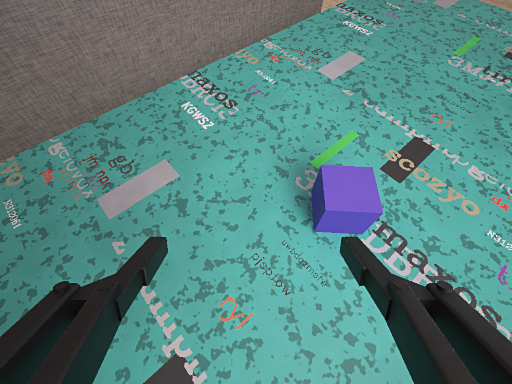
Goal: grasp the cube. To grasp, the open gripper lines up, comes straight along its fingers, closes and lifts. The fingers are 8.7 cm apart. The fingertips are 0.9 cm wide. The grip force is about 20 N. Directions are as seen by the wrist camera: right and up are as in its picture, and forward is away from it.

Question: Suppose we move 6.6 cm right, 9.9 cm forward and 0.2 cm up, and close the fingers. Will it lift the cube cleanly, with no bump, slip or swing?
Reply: No.

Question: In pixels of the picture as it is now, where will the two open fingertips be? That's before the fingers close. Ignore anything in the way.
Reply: [279, 219] and [375, 219]

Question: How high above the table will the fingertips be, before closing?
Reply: 2.4 cm

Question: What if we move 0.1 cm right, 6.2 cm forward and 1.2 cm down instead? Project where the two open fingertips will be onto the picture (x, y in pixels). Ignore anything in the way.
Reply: [198, 242] and [313, 242]
